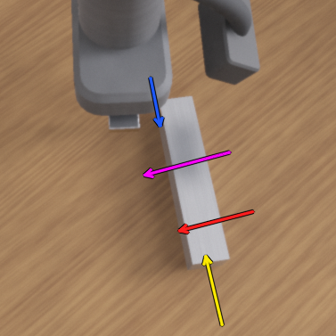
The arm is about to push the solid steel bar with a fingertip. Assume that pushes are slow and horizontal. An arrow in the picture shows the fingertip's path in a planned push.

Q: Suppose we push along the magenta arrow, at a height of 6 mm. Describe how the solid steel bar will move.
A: It slides, and turns counterclockwise by about 40° (seen from above).
